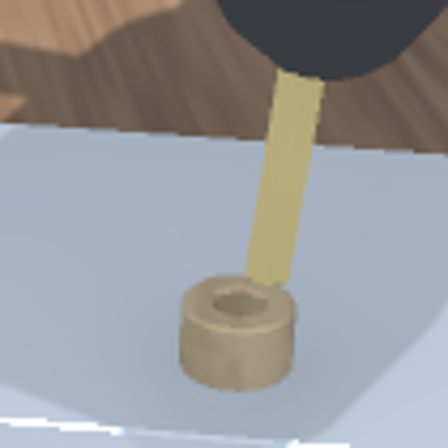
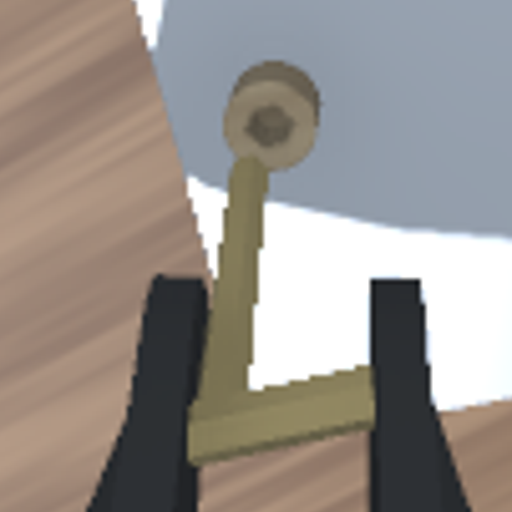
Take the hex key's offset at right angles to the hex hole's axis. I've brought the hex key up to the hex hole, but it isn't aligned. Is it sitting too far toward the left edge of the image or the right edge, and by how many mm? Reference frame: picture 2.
The left edge, 1.0 mm
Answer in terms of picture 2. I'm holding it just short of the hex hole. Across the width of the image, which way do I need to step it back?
To the right.
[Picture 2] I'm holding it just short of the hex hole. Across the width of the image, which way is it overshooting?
To the left.
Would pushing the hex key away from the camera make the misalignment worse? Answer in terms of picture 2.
Yes
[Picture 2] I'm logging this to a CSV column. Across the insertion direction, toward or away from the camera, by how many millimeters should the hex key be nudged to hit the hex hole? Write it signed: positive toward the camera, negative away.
3.4
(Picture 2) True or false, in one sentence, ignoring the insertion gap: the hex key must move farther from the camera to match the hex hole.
False, it must not move farther from the camera.
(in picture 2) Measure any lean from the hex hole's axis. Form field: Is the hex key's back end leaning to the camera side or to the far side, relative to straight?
The back end leans 4° to the far side.
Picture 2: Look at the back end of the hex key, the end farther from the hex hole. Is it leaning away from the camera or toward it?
Away
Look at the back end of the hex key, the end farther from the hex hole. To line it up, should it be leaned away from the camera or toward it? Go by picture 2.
Toward it
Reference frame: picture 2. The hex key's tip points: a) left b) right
a
